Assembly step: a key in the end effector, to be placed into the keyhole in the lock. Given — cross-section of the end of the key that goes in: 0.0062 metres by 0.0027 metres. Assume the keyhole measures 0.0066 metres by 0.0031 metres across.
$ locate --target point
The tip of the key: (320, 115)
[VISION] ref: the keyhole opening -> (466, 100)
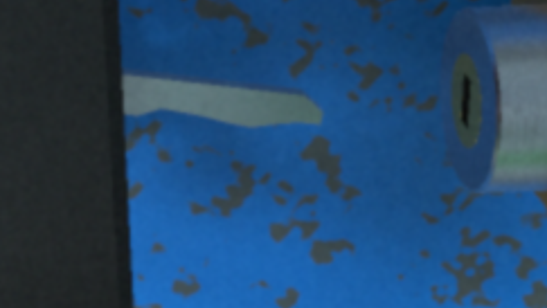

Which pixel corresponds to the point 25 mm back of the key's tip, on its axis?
(143, 94)
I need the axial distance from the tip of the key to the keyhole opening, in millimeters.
15.8 mm
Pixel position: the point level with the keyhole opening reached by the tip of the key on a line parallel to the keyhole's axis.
(436, 109)
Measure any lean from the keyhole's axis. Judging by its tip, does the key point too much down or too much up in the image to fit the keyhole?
down
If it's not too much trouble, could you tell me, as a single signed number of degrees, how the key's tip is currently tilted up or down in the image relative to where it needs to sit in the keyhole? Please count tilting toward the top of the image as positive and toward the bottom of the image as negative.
-9°
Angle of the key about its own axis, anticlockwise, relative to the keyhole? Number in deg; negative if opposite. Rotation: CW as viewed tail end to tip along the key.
0
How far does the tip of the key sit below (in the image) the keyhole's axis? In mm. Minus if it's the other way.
1.0
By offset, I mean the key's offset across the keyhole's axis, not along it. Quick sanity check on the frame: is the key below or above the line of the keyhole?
Below
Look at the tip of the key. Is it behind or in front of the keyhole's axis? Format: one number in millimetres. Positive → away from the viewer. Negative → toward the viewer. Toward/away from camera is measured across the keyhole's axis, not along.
13.5
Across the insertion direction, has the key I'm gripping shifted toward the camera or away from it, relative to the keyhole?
It has shifted away from the camera.
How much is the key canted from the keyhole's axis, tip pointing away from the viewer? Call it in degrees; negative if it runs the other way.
4
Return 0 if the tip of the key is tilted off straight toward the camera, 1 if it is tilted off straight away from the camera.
1
